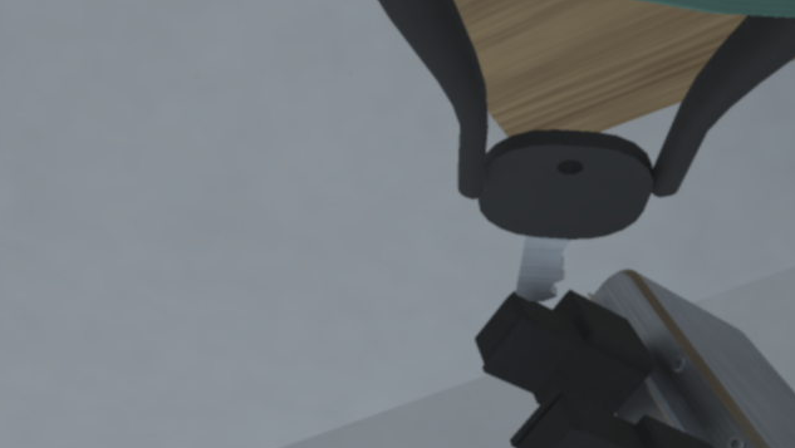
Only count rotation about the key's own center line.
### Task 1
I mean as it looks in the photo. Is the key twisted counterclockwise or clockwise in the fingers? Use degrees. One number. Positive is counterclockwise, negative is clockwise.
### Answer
-5.1
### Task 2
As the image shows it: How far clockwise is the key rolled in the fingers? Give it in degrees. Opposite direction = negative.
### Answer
5.1
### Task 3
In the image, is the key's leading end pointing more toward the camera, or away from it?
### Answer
away
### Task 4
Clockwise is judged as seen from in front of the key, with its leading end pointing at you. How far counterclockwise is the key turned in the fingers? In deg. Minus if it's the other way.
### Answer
5.1
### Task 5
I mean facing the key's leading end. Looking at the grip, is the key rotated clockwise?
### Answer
no
